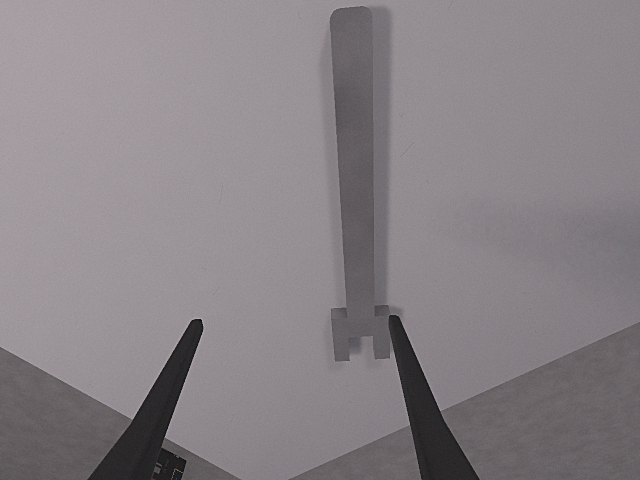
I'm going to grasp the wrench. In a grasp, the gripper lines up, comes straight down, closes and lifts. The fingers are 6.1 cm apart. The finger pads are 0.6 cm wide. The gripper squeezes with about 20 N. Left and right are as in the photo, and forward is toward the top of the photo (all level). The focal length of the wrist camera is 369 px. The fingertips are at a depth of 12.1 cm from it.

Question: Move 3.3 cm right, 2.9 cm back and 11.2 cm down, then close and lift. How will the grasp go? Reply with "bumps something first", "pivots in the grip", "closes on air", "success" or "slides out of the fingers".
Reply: success

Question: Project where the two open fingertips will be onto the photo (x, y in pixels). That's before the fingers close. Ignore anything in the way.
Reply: (310, 230) and (407, 228)

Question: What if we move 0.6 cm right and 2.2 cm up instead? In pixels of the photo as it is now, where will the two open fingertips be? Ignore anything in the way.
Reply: (203, 379) and (423, 375)

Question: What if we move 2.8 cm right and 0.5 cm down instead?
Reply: (287, 312) and (467, 309)
